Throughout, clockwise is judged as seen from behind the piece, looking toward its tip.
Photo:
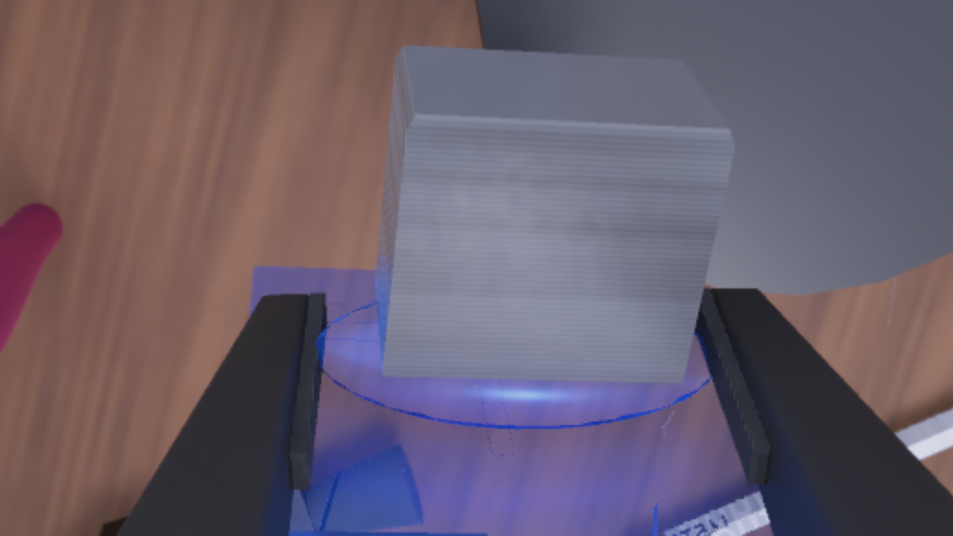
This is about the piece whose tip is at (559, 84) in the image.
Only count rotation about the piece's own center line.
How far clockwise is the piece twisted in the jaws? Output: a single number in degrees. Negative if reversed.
4
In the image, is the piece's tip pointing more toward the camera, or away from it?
Toward
